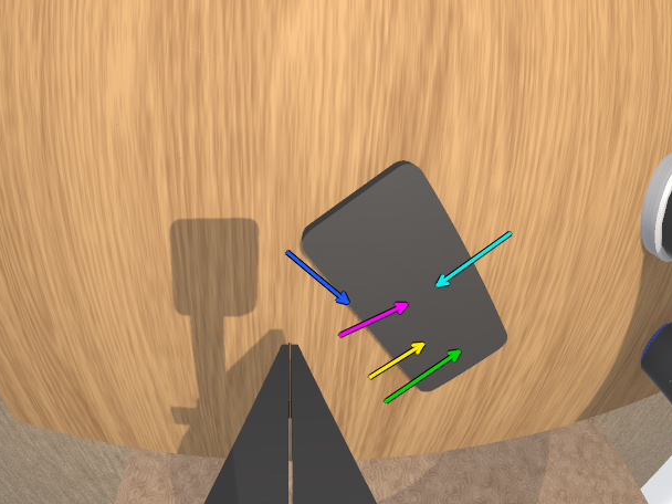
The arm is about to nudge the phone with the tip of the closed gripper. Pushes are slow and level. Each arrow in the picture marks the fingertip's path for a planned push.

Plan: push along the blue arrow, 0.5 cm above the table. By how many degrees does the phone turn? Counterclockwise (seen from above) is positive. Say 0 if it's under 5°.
0
